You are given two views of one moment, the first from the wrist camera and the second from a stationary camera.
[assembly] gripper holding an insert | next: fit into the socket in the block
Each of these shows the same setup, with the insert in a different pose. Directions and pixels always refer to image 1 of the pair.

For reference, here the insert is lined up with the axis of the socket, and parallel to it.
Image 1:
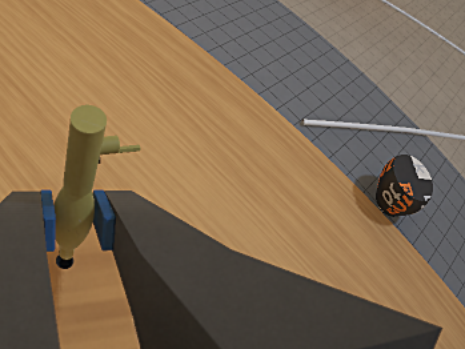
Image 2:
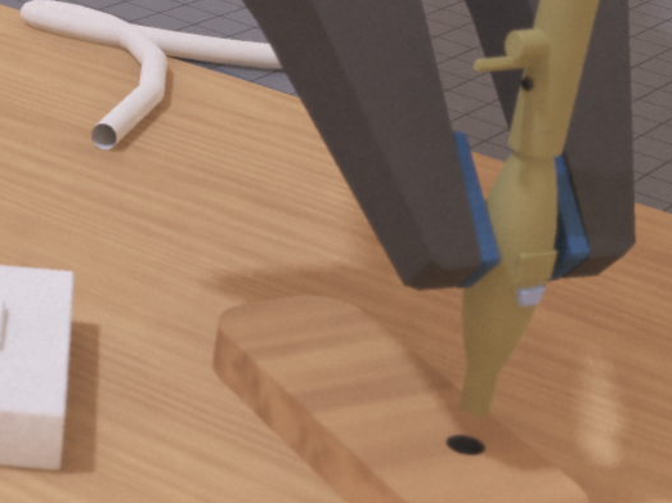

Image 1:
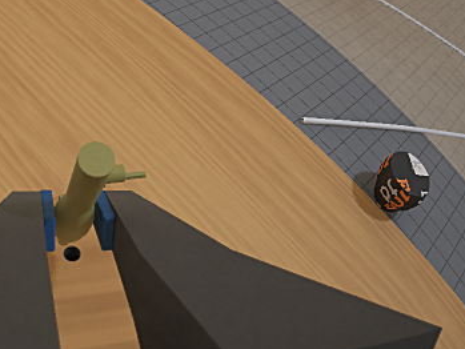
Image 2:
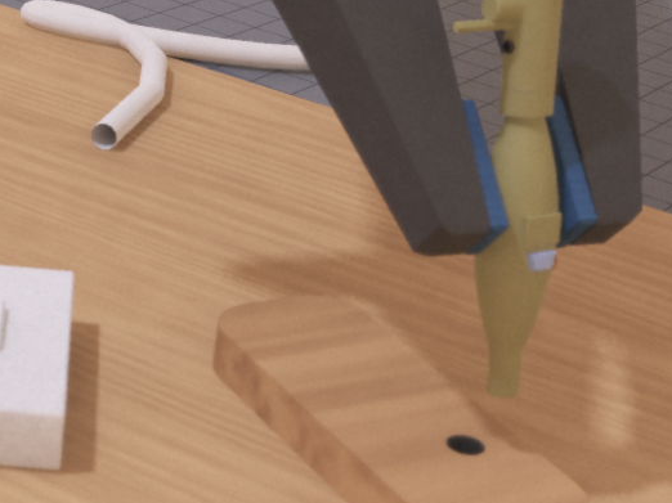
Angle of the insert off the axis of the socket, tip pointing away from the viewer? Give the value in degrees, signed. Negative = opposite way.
+11
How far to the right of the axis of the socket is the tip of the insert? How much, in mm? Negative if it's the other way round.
-2.9
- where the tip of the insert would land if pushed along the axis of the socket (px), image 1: (61,250)
